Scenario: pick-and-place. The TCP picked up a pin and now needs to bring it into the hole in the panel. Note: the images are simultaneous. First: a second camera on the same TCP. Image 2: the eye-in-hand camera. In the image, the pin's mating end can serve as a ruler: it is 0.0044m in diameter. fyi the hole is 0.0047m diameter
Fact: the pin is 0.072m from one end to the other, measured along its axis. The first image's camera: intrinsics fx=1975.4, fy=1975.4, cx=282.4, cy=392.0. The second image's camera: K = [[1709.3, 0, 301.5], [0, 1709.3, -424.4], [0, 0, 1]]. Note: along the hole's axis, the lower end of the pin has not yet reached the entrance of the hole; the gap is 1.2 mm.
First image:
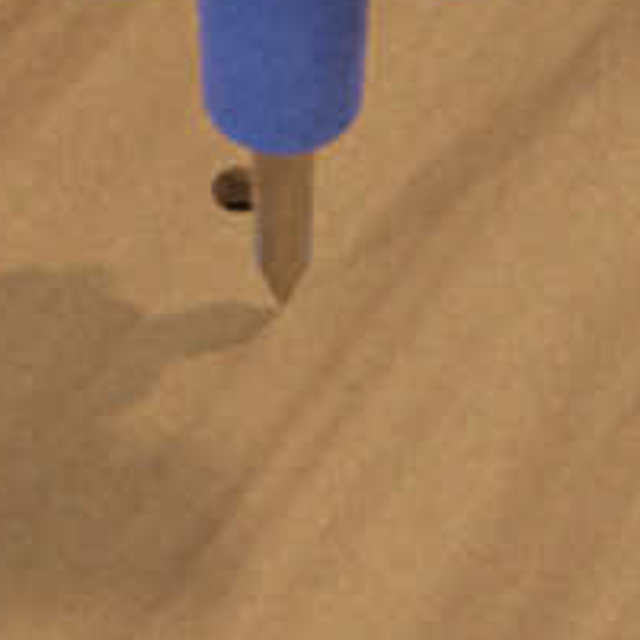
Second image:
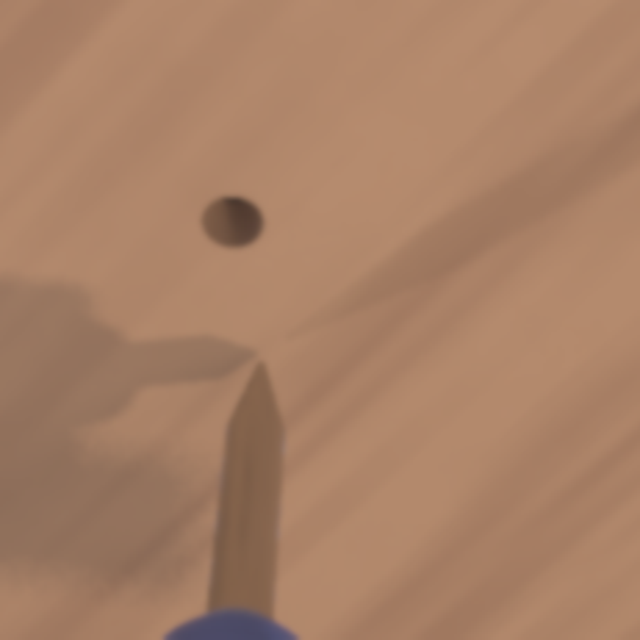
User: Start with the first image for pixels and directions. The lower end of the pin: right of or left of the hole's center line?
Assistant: right
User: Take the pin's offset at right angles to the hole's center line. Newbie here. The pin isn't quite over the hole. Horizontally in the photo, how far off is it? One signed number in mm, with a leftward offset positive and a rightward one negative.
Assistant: -3 mm
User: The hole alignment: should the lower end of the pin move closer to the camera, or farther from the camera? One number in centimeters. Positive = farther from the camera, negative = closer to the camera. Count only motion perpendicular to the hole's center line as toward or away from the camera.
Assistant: 1.2
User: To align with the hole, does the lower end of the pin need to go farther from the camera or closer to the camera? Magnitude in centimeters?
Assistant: 1.2 cm farther
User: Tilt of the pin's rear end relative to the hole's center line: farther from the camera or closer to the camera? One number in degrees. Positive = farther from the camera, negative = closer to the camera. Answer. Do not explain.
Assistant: 0
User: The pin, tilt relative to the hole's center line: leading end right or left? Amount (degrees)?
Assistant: 0°
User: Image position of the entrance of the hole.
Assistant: [239, 189]
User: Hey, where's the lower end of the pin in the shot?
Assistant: [282, 303]
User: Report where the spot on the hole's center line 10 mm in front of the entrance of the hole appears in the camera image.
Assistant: [237, 110]
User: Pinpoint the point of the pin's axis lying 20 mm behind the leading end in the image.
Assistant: [282, 140]
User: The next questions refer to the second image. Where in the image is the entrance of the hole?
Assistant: [232, 222]
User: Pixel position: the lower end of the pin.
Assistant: [261, 364]
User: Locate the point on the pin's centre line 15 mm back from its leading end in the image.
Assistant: [246, 534]
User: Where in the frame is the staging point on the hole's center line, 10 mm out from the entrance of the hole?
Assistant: [220, 322]
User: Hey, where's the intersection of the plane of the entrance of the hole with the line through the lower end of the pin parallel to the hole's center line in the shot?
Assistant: [262, 352]
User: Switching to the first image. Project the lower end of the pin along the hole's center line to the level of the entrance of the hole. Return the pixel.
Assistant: [282, 311]
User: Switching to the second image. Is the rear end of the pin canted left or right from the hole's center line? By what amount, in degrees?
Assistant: 0°
